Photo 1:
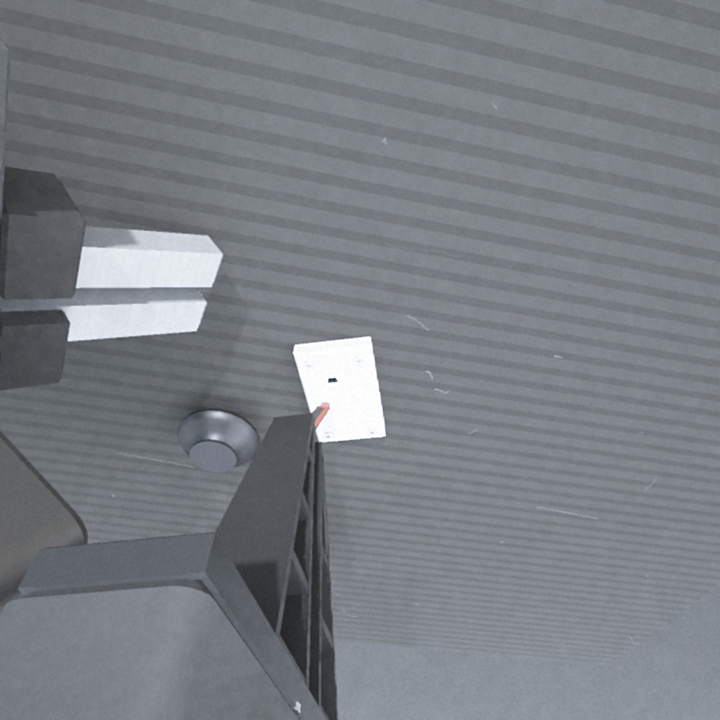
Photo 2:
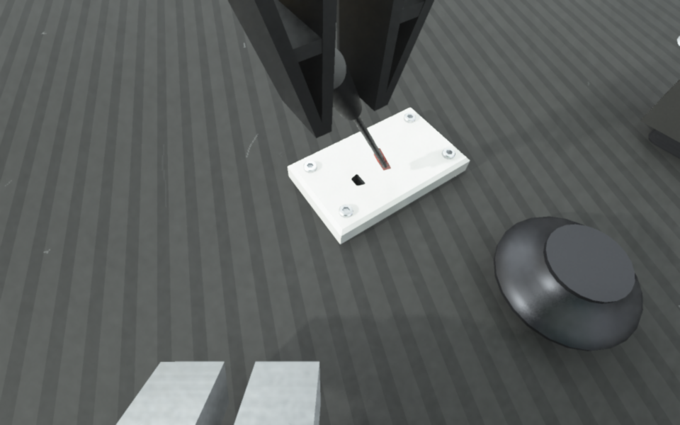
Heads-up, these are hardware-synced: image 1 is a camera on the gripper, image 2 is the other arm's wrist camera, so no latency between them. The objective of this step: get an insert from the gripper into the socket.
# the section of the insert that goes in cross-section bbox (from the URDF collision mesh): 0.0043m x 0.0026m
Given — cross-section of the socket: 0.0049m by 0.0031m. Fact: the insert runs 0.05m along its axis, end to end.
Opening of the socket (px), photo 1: (332, 380)
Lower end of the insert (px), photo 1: (325, 404)
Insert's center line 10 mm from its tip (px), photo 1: (320, 411)
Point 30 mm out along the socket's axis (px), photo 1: (327, 432)
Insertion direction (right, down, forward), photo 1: [0.01, -0.62, 0.79]
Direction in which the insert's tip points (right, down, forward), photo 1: [0.13, -0.19, 0.97]
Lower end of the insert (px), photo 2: (384, 164)
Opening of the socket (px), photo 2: (357, 180)
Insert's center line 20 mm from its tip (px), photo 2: (368, 137)
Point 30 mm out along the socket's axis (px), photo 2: (366, 106)
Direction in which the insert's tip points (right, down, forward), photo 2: [0.32, 0.22, 0.92]
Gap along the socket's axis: 7 mm
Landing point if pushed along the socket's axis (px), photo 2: (381, 178)
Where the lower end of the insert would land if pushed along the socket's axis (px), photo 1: (326, 393)

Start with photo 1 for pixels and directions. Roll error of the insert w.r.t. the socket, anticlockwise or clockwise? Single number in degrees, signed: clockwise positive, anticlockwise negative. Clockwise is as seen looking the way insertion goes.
+11.8

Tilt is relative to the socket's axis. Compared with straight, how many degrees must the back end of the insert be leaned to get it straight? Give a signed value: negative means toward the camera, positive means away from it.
+26.1°

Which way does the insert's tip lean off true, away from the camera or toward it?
Away

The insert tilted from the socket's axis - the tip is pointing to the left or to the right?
Right

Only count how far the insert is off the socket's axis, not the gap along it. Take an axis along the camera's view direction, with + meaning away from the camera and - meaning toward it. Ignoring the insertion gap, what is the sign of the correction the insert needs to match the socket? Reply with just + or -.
-

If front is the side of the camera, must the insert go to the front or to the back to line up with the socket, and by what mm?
To the front, 8 mm.

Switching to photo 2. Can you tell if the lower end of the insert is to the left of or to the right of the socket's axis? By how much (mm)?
8 mm right

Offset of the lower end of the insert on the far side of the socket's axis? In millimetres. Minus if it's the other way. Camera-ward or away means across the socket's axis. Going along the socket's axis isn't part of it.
+2

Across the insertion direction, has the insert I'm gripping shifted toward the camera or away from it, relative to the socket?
It has shifted away from the camera.

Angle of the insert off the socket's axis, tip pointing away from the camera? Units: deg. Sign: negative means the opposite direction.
+22.4

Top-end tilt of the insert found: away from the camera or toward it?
The top end is tilted 22.4° toward the camera.
